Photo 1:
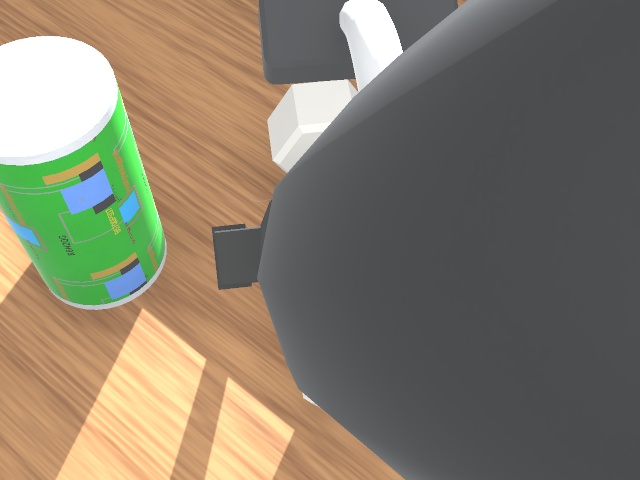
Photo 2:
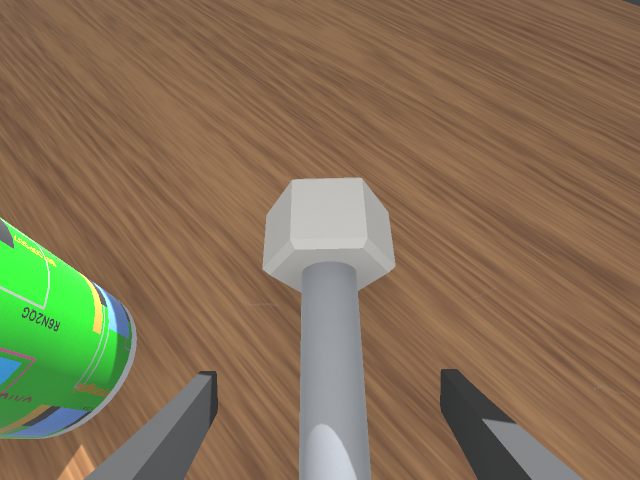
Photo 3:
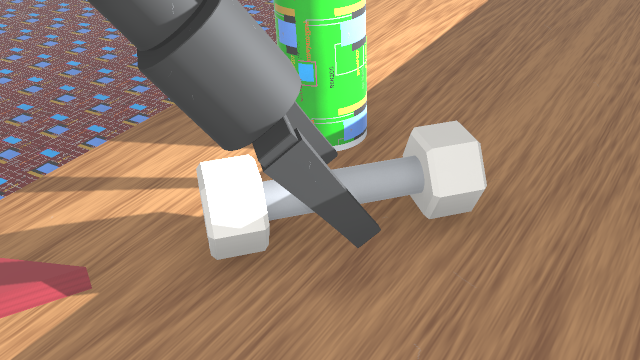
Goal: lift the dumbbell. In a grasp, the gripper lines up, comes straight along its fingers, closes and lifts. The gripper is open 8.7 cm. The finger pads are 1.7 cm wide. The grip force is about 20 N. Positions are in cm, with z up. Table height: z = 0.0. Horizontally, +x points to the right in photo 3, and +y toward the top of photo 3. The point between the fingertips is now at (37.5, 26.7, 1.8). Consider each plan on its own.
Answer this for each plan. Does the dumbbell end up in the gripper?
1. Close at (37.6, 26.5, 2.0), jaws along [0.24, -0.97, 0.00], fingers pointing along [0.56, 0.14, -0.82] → Yes
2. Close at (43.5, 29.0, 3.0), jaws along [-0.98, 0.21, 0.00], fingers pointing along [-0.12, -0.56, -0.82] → No
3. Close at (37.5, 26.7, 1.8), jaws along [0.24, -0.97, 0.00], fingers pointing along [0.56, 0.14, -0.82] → Yes
